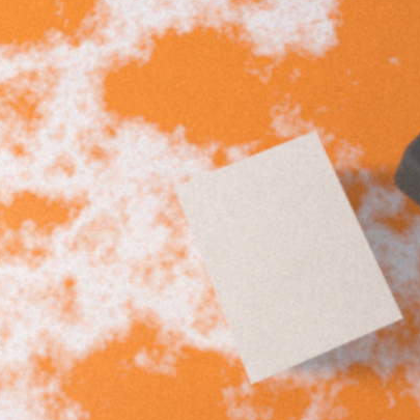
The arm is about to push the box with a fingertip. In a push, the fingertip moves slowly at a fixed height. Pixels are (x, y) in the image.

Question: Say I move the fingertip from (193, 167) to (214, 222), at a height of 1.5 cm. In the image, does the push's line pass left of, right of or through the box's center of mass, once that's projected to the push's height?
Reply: Left of it

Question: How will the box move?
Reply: It slides, and turns counterclockwise by about 15° (seen from above).
